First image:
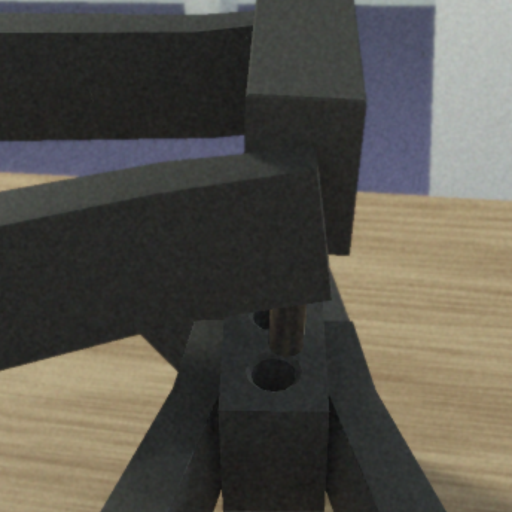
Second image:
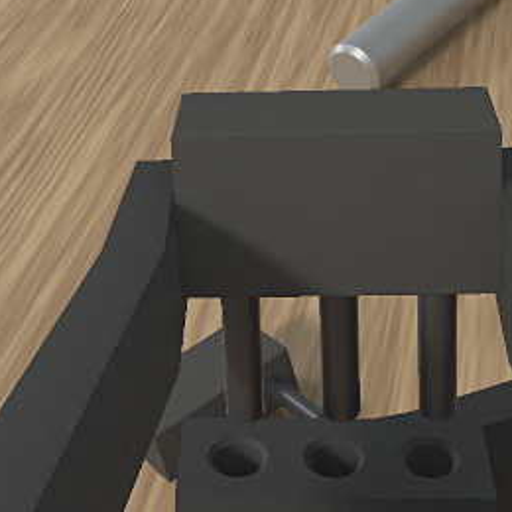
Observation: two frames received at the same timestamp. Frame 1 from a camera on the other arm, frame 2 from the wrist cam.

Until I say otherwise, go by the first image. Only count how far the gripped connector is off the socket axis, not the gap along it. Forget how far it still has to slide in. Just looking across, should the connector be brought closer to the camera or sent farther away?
farther away

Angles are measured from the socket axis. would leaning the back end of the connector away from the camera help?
no

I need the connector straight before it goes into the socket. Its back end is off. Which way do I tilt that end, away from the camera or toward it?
Toward the camera.

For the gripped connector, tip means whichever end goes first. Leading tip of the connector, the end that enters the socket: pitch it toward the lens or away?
Away

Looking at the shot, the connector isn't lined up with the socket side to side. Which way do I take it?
Left

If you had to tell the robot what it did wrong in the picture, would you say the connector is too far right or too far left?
I'd say it's too far right.

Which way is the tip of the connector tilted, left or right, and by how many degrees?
Left, 3 degrees

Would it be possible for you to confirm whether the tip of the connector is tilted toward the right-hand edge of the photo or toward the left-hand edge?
It is tilted toward the left-hand edge.

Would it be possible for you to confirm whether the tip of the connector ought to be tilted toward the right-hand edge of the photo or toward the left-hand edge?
It ought to be tilted toward the right-hand edge.
